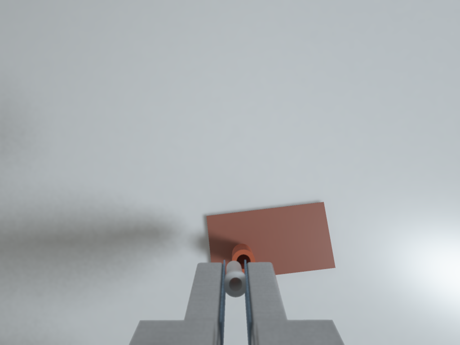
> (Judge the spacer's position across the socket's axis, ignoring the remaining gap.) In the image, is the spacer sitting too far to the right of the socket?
No

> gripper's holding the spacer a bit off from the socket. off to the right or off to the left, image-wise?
to the left

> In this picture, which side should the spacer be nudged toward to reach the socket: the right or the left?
It should be nudged toward the right.

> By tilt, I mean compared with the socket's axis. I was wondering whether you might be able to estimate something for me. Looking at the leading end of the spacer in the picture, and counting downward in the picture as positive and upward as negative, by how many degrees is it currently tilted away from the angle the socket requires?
-3°
